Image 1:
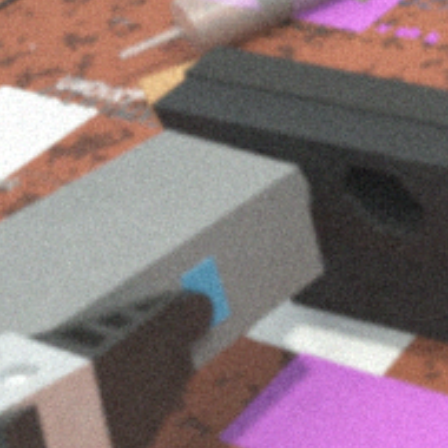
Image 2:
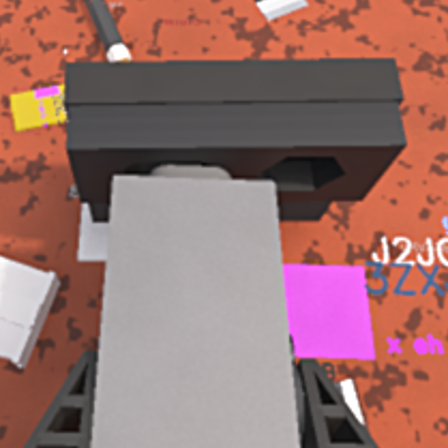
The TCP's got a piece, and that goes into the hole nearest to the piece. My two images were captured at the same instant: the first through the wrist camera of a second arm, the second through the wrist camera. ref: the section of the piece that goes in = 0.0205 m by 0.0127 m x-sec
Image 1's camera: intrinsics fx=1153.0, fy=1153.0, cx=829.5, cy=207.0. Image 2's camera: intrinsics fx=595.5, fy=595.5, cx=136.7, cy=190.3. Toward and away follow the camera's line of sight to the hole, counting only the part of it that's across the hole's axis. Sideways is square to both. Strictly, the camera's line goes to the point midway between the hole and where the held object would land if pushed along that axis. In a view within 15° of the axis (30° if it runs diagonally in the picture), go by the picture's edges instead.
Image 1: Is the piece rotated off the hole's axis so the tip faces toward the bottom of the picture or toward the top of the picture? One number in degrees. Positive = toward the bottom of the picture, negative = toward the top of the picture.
8

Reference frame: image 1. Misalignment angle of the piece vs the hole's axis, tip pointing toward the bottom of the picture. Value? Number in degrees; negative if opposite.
8

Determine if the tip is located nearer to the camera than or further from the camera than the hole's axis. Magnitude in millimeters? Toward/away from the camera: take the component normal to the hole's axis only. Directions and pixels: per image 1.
3.9 mm nearer

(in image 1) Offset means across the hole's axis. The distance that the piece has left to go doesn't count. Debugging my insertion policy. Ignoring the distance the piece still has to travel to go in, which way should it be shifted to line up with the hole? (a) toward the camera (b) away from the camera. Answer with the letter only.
b
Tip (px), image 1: (275, 182)
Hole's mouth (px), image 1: (260, 175)
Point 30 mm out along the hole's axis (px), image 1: (164, 262)
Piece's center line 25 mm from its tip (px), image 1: (186, 240)
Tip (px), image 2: (189, 180)
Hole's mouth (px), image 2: (168, 176)
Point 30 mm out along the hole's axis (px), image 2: (171, 293)
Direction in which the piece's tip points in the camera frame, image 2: [0.05, -0.84, 0.54]
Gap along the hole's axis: 1.2 mm
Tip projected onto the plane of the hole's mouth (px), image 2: (188, 175)
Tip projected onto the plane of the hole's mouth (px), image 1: (278, 178)

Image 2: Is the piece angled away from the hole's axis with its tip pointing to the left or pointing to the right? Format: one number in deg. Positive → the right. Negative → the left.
2

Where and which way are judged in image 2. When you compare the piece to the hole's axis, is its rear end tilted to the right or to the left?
Left
